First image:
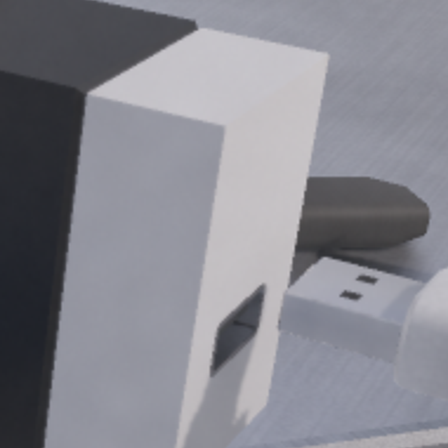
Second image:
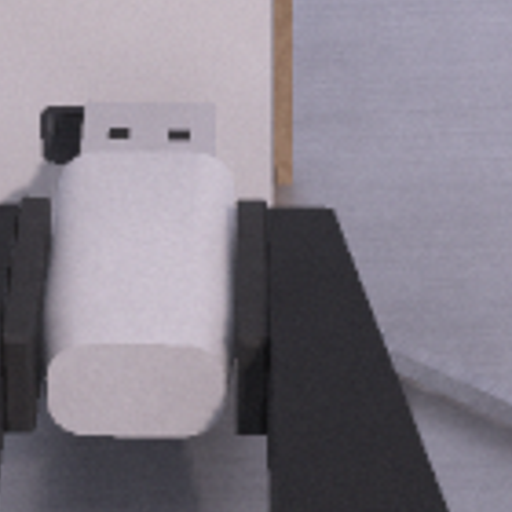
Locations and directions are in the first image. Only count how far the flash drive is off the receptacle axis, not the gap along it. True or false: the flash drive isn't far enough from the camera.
False
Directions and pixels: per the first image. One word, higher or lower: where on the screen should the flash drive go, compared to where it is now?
lower
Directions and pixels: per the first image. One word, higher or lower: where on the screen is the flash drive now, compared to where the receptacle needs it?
higher
